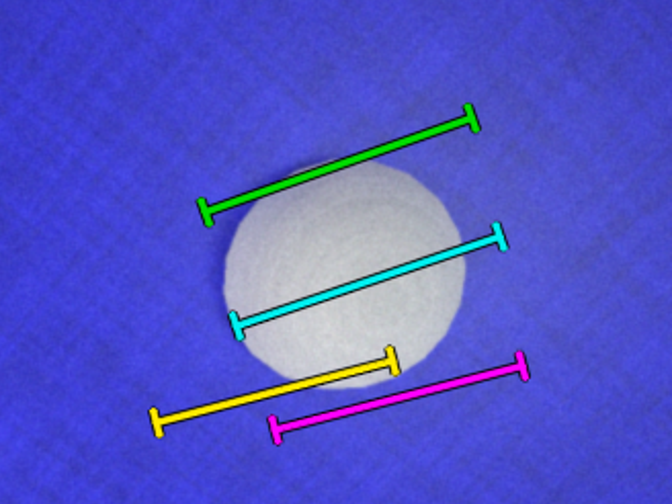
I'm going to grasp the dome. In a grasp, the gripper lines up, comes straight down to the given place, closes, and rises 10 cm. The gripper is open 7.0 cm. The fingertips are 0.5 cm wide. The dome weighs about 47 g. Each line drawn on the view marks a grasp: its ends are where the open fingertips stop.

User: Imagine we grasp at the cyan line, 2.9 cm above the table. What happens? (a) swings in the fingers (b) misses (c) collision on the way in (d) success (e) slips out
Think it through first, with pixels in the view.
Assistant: Open fingertips: (236, 326) and (499, 236)
Way in: clear.
The fingers overlap it by 0.5 cm from their tips.
They meet a corner or a slope.
That's too steep for friction to hold.
Answer: e
